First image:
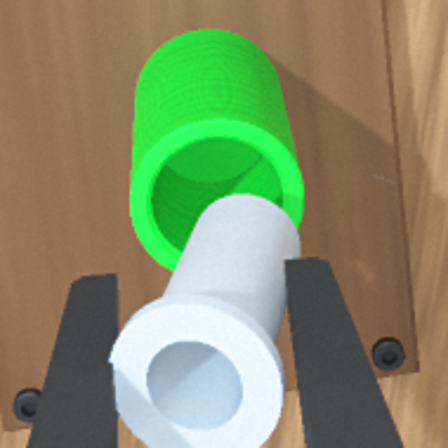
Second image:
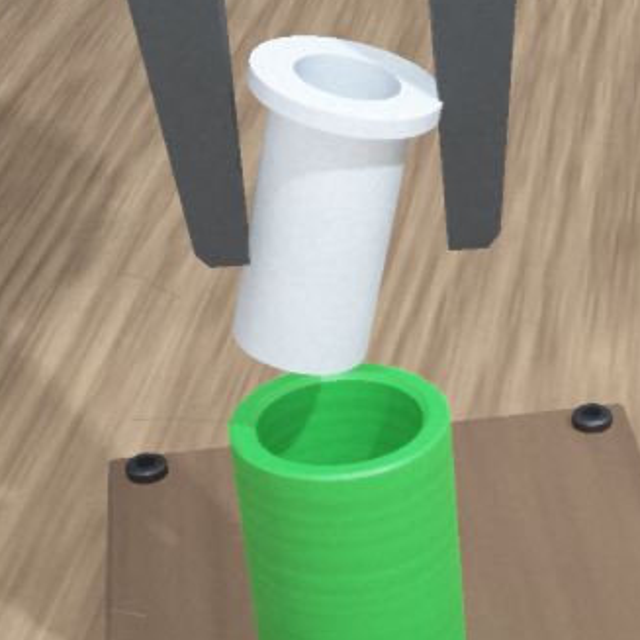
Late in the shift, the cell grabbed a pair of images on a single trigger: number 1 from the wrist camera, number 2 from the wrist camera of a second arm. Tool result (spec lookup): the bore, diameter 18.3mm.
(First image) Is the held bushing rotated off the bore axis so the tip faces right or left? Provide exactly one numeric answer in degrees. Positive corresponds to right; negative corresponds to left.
15

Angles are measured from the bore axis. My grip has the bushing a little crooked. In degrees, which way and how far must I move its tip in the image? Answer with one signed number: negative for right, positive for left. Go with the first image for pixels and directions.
15°

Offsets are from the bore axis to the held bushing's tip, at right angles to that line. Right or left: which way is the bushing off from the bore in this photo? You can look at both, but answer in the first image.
It's off to the right.

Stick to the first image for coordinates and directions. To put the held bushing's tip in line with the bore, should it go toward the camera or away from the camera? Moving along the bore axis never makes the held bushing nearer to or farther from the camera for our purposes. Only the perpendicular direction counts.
toward
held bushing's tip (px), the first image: (246, 245)
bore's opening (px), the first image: (217, 202)
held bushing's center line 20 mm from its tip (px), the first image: (214, 332)
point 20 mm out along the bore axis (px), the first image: (225, 280)
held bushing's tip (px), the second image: (299, 339)
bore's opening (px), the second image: (339, 416)
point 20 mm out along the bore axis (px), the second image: (321, 251)
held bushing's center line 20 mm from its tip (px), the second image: (330, 170)
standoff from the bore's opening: 9 mm
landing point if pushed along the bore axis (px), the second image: (308, 410)
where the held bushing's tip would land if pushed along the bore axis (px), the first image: (242, 212)

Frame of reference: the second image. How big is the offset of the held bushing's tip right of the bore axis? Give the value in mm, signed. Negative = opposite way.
-3
